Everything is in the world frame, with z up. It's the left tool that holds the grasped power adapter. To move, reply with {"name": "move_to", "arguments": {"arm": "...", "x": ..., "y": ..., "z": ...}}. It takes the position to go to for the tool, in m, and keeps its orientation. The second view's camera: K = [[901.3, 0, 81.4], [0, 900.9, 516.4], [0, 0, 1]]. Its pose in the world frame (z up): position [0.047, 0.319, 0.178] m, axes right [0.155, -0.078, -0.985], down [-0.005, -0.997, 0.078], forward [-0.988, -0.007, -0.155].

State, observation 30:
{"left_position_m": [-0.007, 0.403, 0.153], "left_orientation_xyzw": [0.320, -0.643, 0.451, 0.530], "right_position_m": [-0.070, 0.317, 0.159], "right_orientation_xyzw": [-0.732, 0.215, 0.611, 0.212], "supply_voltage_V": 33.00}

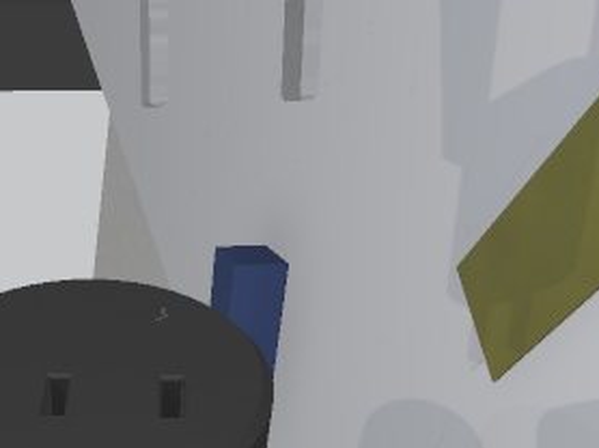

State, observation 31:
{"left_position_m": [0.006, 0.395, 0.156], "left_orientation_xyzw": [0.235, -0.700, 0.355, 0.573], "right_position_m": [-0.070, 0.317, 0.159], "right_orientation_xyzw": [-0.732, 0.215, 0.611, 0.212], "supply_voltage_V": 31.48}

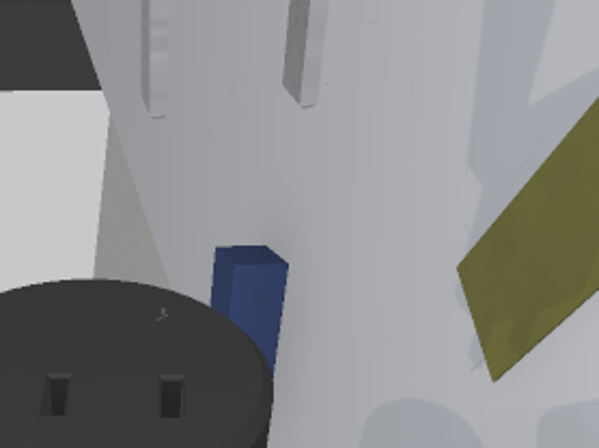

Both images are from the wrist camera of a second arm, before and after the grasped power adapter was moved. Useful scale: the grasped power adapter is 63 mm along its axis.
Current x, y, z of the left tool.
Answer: [0.006, 0.395, 0.156]

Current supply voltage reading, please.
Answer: 31.48 V
